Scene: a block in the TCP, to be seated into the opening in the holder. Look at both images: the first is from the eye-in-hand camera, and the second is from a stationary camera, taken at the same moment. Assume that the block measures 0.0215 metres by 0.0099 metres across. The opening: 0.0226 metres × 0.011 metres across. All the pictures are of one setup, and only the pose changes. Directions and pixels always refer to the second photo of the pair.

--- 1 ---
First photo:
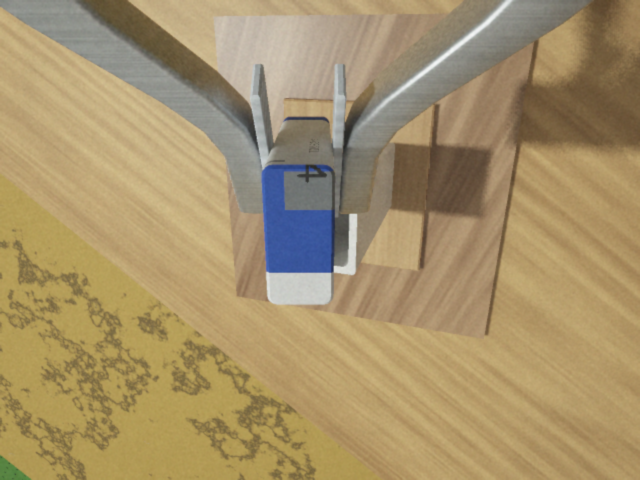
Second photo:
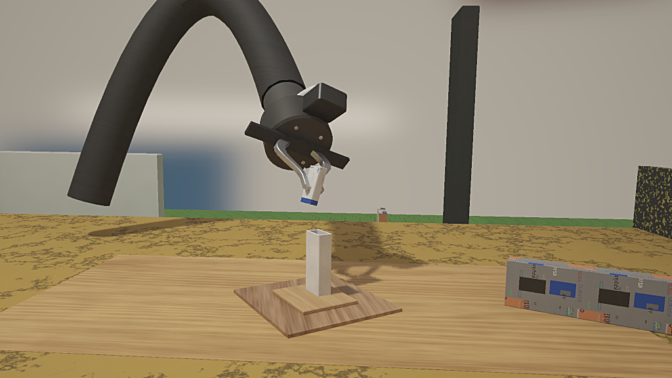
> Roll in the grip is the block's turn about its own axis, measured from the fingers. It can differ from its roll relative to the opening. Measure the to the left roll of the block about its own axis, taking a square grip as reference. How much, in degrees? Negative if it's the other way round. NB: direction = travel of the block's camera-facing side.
0
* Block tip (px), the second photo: (308, 203)
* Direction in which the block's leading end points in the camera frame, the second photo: [-0.27, 0.96, -0.05]

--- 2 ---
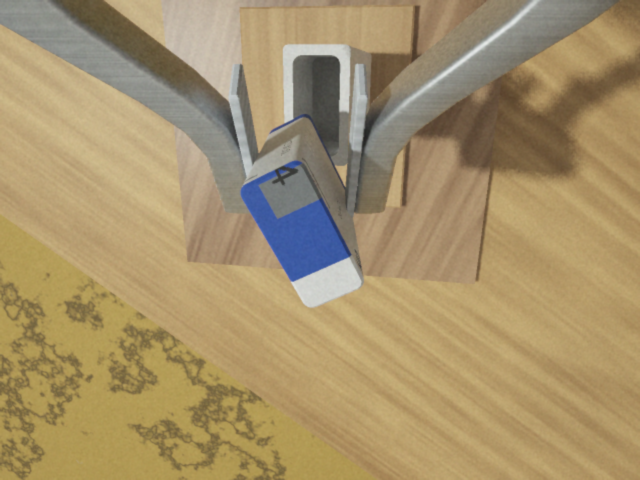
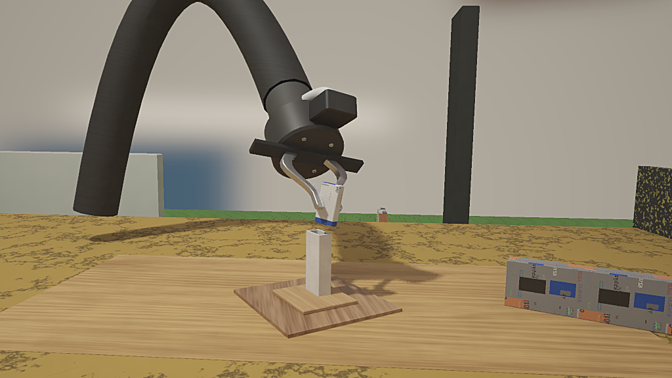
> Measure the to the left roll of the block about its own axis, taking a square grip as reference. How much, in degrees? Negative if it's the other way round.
-26
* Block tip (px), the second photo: (325, 224)
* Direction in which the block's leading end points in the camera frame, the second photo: [-0.20, 0.98, 0.08]

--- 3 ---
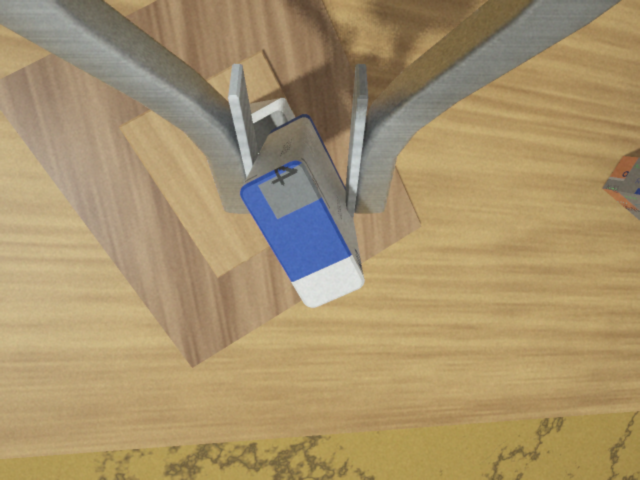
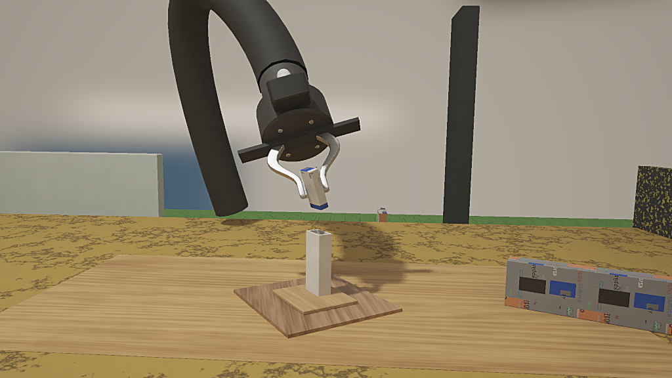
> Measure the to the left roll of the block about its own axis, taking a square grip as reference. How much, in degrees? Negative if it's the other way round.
-27
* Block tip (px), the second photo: (319, 207)
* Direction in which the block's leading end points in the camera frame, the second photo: [0.25, 0.92, 0.29]

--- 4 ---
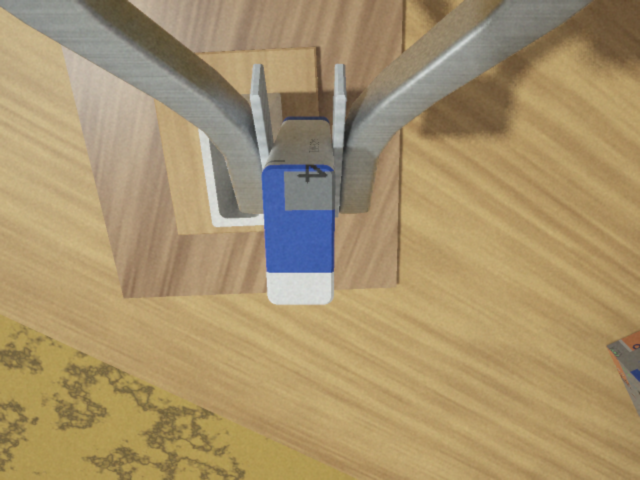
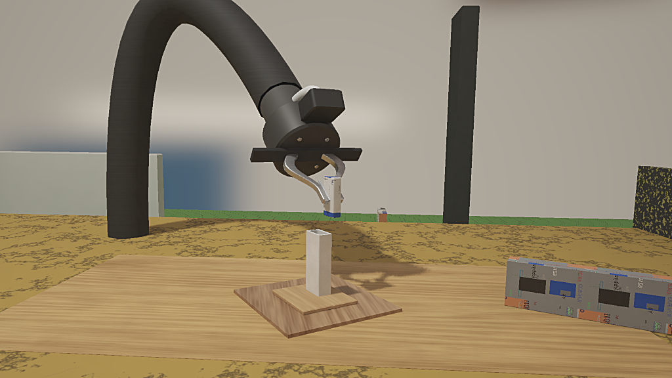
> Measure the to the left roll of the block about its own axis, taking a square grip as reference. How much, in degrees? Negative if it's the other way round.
0
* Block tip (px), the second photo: (331, 216)
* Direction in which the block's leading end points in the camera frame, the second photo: [-0.02, 0.99, 0.12]

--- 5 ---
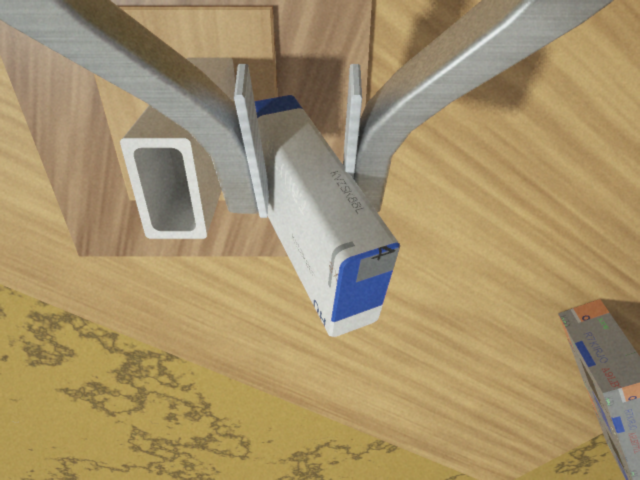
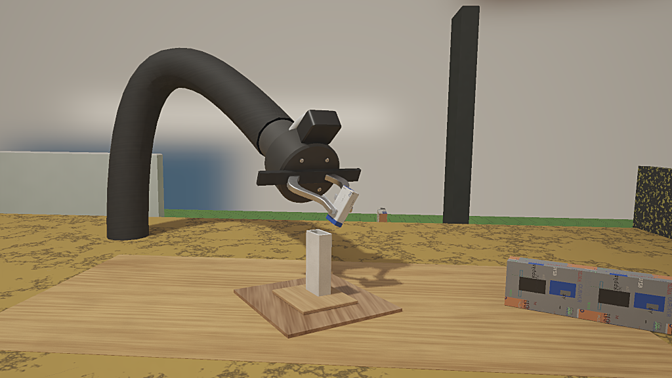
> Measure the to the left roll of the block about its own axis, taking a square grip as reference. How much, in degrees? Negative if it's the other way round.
+4
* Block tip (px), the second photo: (333, 222)
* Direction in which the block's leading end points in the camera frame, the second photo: [-0.48, 0.87, 0.08]

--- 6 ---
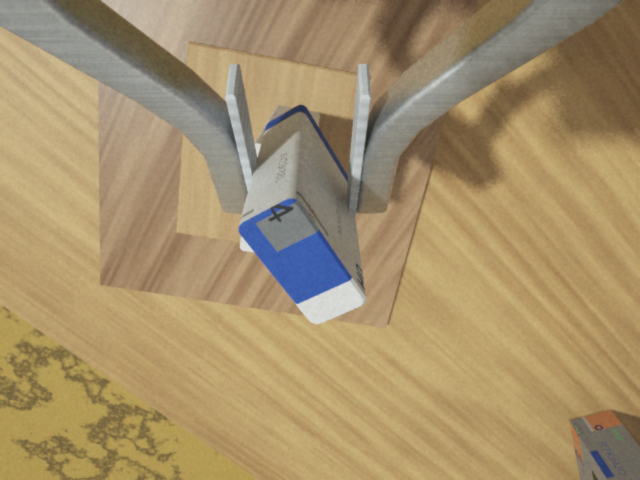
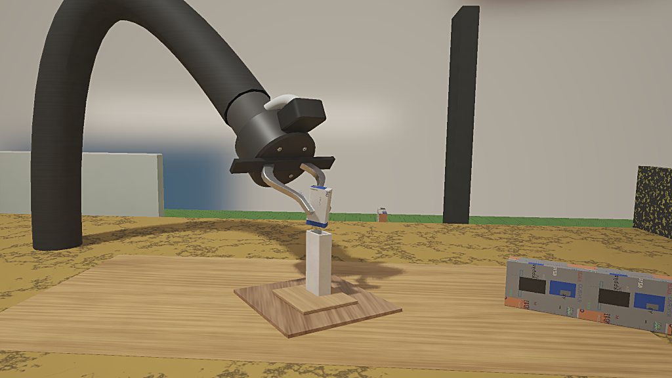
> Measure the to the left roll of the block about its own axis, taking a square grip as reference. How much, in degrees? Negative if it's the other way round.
-30
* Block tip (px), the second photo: (316, 225)
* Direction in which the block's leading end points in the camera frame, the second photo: [-0.13, 0.96, 0.24]
